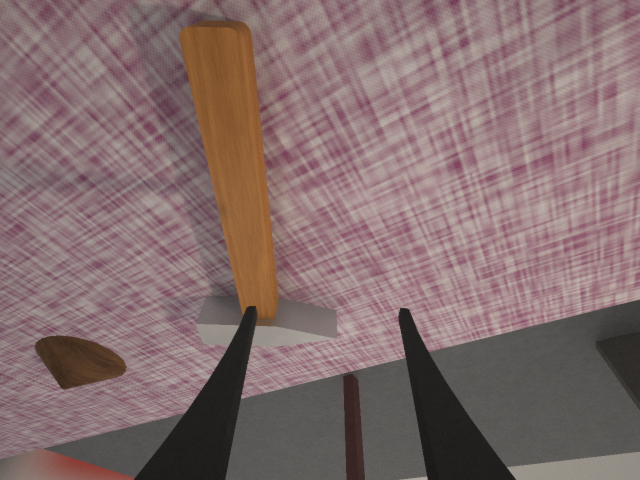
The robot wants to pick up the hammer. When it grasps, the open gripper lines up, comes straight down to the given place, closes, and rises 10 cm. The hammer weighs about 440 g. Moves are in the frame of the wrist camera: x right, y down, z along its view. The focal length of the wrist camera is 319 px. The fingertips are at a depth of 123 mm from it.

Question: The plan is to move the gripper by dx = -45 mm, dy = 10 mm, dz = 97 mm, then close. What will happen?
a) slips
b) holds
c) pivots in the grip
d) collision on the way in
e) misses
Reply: b

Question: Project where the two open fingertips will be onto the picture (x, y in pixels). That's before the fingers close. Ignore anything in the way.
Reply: [218, 293] and [298, 294]

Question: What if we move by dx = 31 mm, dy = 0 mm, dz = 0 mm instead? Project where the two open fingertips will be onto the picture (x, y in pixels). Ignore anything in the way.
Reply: [335, 310] and [479, 312]

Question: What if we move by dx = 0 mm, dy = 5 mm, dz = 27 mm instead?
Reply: [268, 307] and [384, 309]

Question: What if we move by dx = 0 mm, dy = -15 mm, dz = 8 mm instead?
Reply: [260, 268] and [394, 270]

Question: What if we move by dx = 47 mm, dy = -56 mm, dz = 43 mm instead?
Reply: [363, 185] and [469, 185]
